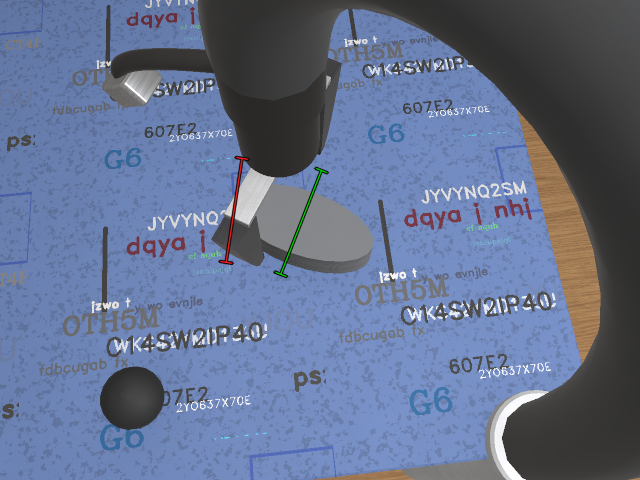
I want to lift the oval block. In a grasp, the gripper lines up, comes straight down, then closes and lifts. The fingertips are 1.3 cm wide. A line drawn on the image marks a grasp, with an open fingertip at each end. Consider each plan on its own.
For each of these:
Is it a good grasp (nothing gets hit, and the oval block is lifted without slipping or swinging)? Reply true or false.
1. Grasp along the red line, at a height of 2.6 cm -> false
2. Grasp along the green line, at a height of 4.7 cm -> false
